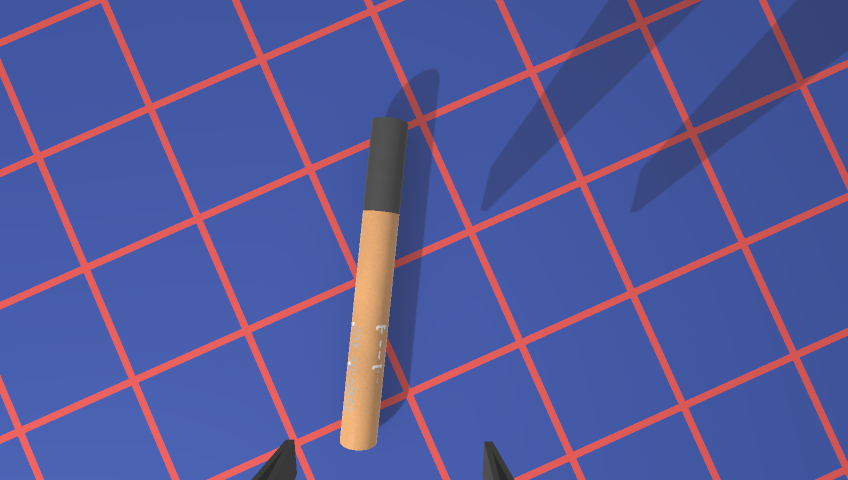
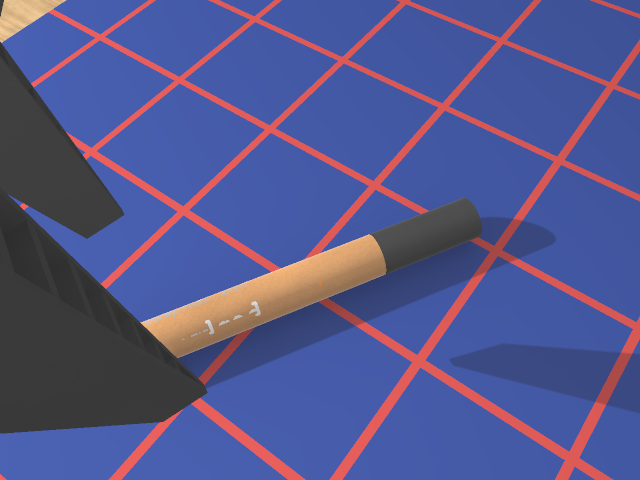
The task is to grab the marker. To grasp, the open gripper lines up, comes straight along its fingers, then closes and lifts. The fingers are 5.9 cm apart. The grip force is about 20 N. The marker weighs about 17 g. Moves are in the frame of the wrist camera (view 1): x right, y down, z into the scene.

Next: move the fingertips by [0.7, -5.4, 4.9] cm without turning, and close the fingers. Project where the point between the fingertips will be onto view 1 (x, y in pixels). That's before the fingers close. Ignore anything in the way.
[415, 272]

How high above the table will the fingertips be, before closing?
1.0 cm

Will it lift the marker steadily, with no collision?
Yes
